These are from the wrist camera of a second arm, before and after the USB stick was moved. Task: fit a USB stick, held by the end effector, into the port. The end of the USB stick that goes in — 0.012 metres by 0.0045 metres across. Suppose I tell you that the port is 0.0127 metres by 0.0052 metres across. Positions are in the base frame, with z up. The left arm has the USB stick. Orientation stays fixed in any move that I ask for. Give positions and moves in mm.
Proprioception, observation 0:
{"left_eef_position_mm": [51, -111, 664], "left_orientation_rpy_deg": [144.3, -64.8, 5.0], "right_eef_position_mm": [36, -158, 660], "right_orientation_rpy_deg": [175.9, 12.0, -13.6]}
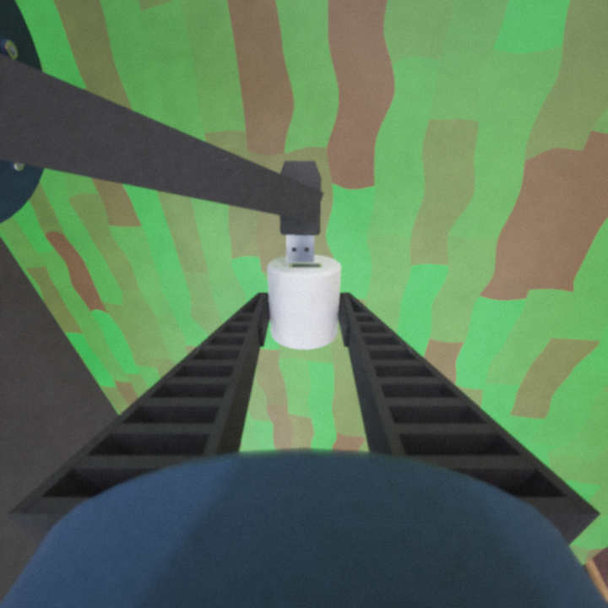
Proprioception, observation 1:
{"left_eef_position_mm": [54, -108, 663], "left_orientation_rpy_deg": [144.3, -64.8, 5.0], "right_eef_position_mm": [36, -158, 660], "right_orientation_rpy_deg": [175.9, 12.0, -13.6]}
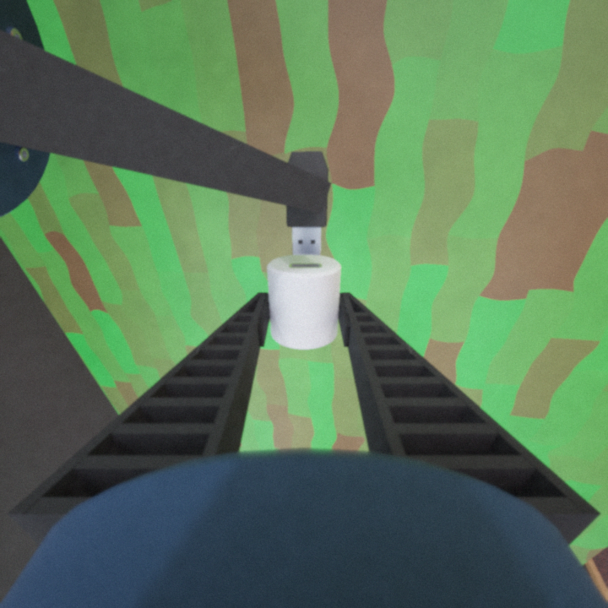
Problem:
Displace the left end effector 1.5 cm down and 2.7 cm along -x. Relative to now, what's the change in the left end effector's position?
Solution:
[-27, 0, -15]
